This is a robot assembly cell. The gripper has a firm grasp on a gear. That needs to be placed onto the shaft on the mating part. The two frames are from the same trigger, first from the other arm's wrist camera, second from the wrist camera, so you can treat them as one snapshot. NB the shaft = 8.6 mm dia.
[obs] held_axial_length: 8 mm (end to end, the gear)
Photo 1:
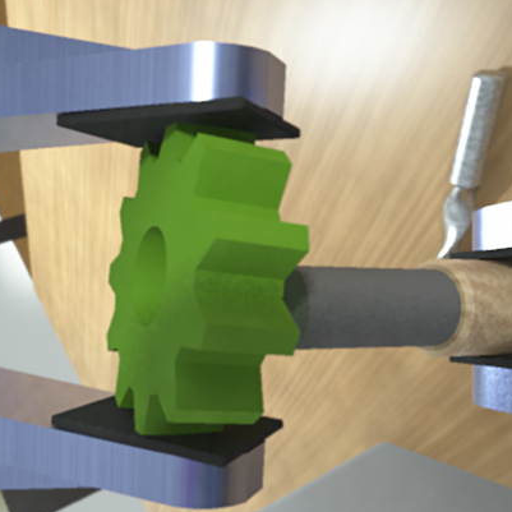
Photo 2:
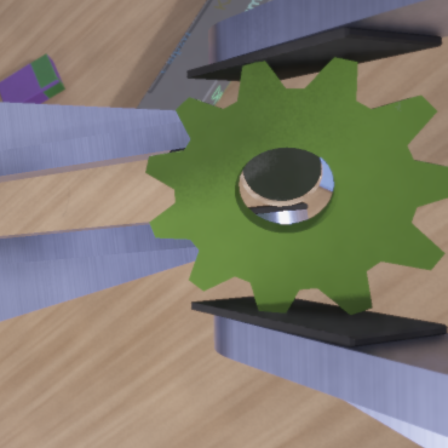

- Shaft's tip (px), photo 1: [285, 307]
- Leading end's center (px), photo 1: [224, 284]
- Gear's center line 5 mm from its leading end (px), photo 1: [176, 279]
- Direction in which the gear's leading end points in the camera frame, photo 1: [0.93, 0.09, 0.36]
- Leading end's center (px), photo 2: [284, 184]
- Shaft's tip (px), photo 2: [281, 168]
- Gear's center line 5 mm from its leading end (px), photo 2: [284, 188]
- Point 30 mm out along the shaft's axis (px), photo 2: [283, 157]
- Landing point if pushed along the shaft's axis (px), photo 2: [283, 184]
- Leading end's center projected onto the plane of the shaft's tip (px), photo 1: [285, 285]
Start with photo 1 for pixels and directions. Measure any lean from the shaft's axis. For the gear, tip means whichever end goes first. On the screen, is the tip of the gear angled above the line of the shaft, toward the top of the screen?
No
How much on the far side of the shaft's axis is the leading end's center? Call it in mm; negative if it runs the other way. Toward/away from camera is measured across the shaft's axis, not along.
0
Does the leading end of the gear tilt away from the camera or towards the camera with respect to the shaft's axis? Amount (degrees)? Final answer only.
Away, 1.2 degrees
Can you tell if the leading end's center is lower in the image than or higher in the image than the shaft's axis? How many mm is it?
Higher, 2 mm
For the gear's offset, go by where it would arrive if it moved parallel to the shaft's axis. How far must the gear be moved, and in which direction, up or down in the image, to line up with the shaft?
2 mm down
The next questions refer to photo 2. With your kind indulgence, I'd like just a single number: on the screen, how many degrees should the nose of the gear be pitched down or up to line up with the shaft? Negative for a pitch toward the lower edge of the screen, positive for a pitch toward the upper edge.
-5.1°
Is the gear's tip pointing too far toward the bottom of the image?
No
